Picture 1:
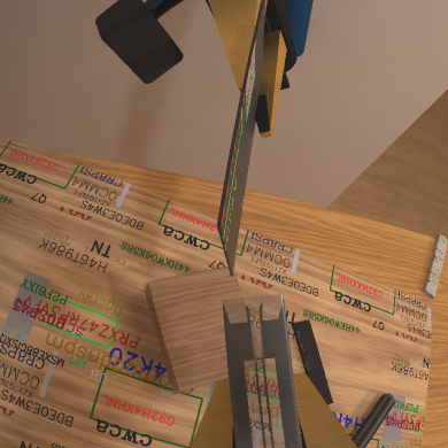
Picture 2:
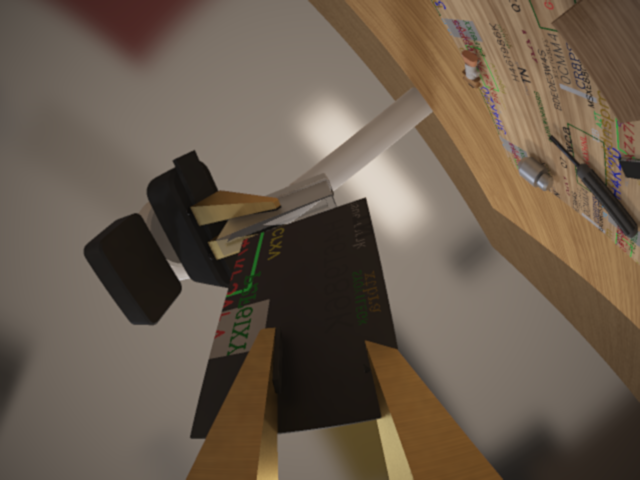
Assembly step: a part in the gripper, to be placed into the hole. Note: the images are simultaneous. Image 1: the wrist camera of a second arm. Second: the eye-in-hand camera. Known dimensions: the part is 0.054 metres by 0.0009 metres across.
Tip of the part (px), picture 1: (226, 256)
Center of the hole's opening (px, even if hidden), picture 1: (257, 338)
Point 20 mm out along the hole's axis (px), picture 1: (249, 259)
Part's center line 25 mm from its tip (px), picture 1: (238, 180)
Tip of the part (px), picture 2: (301, 219)
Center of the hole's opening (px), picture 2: (275, 225)
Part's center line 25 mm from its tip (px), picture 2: (298, 258)
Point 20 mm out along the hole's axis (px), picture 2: (272, 240)
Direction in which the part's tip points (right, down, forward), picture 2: [0.00, -0.58, 0.81]
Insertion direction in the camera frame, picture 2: [-0.06, -0.35, 0.93]
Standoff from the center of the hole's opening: 28.6 mm
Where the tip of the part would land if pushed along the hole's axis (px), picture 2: (301, 201)
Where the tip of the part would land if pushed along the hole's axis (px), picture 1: (234, 353)

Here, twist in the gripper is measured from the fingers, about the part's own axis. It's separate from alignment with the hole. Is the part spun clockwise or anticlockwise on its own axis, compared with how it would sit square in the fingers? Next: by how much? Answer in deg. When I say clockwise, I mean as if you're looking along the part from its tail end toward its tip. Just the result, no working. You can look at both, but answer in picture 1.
19° anticlockwise

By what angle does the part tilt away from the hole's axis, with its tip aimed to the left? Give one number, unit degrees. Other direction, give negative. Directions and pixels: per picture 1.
+12

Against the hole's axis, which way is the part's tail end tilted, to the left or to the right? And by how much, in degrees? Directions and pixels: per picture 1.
12° right

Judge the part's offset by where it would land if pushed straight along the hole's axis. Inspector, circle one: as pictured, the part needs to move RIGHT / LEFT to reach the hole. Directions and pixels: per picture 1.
Right

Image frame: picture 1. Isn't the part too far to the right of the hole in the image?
No

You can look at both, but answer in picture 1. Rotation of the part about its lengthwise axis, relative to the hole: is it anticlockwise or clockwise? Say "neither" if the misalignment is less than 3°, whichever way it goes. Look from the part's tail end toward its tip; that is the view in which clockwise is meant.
neither

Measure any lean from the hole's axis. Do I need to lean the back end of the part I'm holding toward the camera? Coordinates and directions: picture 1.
No.

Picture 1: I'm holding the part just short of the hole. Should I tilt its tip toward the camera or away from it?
Toward the camera.

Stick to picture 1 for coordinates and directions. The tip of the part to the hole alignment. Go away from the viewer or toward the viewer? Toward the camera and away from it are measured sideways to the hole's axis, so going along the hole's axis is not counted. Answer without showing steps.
Toward

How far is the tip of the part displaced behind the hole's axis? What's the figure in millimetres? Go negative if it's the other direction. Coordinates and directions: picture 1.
+16.3
